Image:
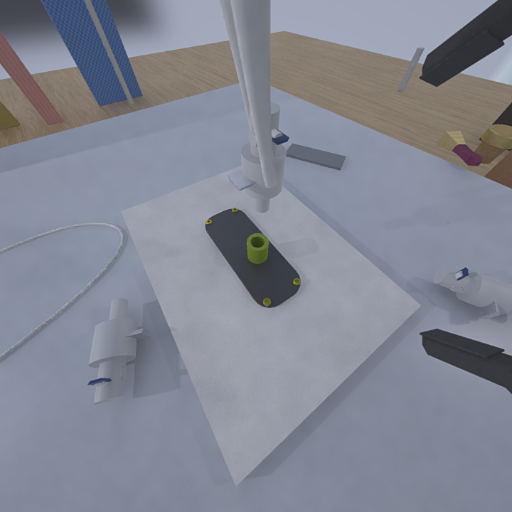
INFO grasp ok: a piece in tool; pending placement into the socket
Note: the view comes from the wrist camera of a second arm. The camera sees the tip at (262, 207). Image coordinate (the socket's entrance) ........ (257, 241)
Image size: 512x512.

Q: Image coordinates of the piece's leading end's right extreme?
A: (268, 208)
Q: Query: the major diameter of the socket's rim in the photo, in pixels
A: 14 px
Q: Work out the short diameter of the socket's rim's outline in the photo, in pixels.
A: 11 px
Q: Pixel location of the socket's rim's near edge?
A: (257, 247)
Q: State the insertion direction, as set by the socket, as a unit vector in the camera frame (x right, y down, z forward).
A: [-0.01, 0.57, 0.82]
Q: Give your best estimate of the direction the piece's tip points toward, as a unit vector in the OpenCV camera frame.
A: [-0.01, 0.57, 0.82]
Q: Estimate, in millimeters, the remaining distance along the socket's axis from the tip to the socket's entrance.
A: 23.7 mm
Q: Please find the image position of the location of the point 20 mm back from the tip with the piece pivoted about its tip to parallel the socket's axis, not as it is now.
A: (262, 179)
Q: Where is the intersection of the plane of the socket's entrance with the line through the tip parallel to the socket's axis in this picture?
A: (261, 233)
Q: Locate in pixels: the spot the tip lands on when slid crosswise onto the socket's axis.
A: (257, 216)
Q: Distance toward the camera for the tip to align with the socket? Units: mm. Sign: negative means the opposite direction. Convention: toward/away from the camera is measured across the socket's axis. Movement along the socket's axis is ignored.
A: 7.5
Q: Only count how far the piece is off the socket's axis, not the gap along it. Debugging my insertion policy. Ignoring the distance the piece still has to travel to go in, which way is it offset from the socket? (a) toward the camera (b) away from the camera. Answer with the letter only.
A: b
